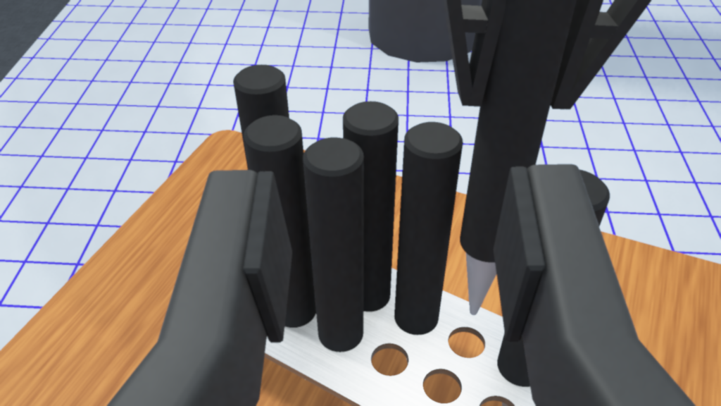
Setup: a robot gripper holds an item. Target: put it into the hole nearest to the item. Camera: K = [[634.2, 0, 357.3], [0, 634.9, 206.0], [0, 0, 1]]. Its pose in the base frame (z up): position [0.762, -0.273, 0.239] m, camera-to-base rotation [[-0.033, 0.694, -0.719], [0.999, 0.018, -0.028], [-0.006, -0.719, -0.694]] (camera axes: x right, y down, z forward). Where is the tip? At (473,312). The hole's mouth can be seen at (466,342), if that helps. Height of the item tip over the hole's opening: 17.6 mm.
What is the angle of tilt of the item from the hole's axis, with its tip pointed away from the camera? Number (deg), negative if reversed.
0
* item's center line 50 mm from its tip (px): (497,191)

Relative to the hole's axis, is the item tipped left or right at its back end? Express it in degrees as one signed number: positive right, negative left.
0
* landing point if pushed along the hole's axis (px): (466,345)
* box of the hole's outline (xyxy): [447, 326, 485, 358]

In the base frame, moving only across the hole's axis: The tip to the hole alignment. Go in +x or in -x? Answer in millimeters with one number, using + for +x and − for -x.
-1

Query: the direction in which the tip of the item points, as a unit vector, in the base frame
[0.00, 0.00, -1.00]

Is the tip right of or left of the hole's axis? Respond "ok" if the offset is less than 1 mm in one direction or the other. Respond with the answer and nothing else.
ok

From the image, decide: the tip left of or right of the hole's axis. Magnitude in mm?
0 mm

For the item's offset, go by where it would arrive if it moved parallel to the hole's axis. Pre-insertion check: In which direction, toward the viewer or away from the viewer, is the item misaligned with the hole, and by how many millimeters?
Toward the viewer, 1 mm

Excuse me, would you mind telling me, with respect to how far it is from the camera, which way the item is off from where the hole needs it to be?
Too near the camera
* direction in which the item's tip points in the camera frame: [0.01, 0.72, 0.69]

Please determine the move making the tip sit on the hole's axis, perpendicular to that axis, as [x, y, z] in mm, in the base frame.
[-1.1, 0.0, 0.0]
